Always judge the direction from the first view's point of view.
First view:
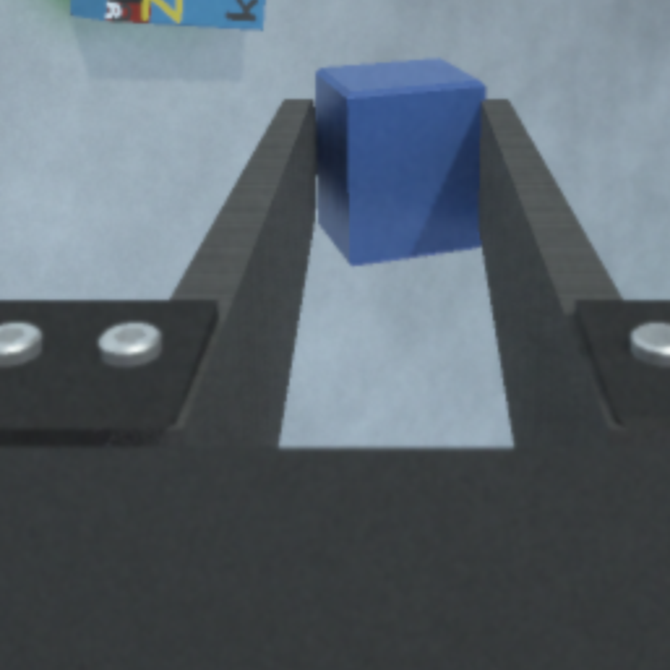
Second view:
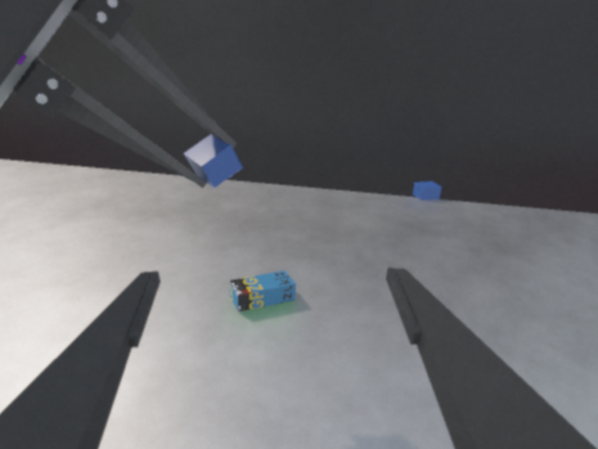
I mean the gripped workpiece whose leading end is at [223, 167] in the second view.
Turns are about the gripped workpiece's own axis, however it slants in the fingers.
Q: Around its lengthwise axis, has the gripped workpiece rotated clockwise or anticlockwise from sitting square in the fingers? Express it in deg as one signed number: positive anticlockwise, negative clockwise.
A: 20

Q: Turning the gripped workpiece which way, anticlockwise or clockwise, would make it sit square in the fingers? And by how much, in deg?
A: 20° clockwise
